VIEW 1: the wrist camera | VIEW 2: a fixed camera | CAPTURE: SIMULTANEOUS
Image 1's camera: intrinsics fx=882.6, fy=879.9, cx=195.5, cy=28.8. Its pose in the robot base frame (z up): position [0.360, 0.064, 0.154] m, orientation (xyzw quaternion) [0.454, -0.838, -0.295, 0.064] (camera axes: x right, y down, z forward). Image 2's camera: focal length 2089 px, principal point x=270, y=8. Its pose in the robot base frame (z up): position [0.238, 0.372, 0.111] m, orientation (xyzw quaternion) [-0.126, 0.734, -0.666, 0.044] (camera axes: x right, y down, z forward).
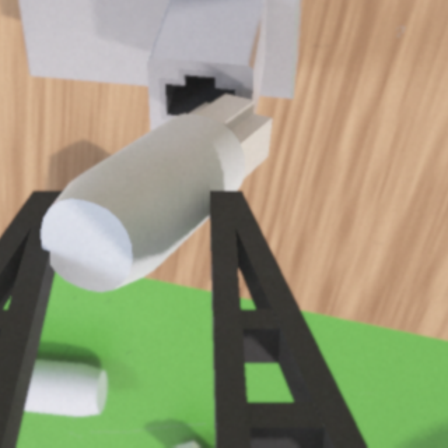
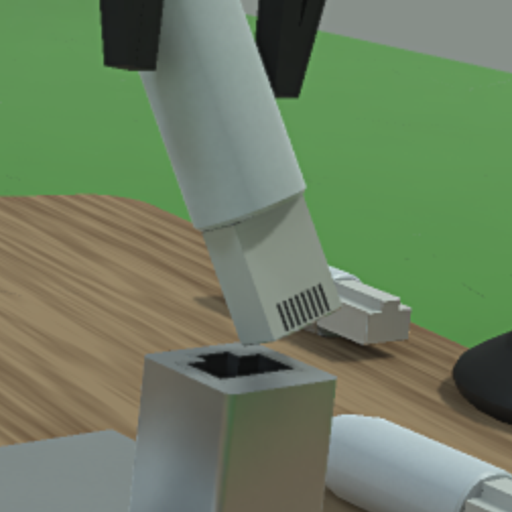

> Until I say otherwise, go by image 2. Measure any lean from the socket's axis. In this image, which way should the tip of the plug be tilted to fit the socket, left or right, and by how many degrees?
Left, 26 degrees

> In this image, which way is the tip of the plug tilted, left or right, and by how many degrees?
Right, 26 degrees

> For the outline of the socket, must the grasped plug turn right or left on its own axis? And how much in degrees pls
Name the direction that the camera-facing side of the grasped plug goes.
0°

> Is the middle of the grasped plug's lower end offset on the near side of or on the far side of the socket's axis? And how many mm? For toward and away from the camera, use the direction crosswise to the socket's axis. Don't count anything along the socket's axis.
Far side, 3.7 mm

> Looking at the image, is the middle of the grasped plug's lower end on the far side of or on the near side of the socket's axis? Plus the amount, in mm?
Far side, 3.7 mm

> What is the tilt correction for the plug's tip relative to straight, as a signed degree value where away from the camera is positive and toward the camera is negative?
+6°

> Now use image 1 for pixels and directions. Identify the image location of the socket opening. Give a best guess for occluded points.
x=200, y=102

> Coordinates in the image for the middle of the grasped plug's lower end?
x=237, y=128

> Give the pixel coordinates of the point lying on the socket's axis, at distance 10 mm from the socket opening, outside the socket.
x=190, y=141

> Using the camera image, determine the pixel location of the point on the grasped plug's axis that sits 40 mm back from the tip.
x=118, y=220

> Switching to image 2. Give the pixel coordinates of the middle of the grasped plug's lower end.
x=292, y=327

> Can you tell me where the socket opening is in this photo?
x=240, y=366

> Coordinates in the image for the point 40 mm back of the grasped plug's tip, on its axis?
x=183, y=18

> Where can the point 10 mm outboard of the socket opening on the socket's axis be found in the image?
x=249, y=285

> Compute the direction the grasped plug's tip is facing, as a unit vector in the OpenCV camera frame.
[0.33, 0.94, 0.00]

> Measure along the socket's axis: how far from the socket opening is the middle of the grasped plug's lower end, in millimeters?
4.5 mm

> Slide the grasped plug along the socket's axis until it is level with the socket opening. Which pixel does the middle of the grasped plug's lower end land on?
x=289, y=363

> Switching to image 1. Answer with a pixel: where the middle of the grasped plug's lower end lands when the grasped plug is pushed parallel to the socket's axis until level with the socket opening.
x=240, y=111
